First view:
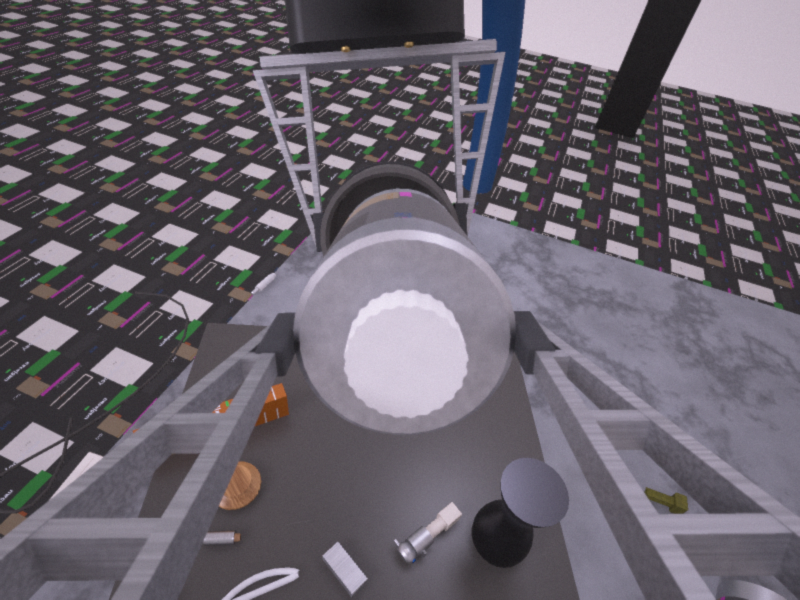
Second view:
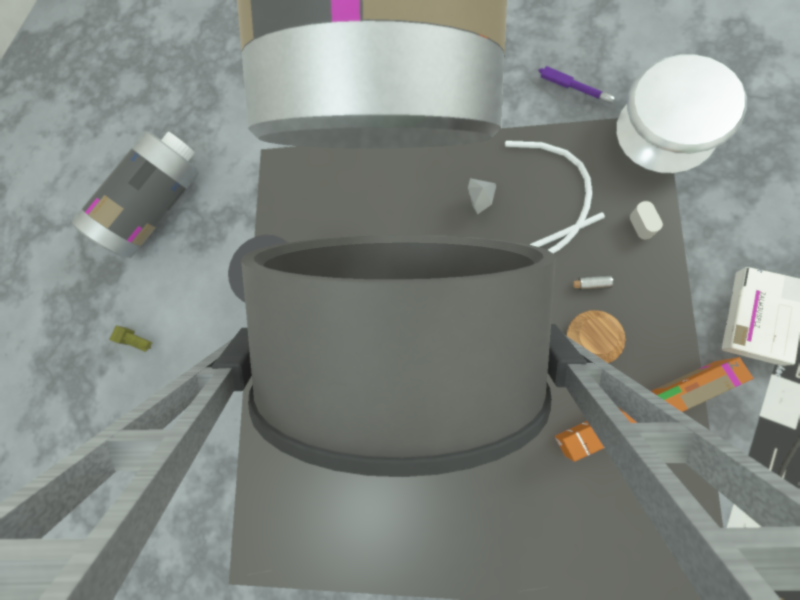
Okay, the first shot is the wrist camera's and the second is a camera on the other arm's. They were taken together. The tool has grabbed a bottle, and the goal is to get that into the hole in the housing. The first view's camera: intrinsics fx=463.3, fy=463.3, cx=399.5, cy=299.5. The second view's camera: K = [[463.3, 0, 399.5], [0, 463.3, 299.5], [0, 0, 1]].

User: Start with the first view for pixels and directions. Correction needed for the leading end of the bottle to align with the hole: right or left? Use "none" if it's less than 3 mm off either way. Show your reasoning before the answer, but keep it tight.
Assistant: Leading end at (400, 249), hole at (390, 239)
Gap along the axis ≈ 27.2 mm
Pushed straight in, it lands at (399, 238)
Its miss has a component of 9.4 px right
Scale that way ≈ 1.82 px/mm
Offset = 9.4 / 1.82 = 5.2 mm
Answer: Left
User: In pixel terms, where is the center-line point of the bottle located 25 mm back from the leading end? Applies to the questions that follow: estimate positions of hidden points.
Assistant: (401, 261)
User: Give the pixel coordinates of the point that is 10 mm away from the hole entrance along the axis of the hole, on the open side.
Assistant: (390, 243)
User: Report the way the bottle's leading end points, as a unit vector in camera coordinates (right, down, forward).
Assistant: [-0.01, -0.32, 0.95]
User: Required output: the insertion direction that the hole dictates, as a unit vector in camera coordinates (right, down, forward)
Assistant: [-0.01, -0.32, 0.95]
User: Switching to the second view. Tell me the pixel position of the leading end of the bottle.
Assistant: (376, 140)
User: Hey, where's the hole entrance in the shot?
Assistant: (398, 251)
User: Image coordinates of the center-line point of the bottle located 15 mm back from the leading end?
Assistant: (375, 73)
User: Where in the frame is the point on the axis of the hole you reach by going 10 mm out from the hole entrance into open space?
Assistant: (398, 212)
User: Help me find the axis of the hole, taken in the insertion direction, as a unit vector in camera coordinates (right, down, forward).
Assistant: [0.01, 0.97, 0.25]
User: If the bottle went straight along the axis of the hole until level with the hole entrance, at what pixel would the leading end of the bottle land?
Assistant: (378, 251)
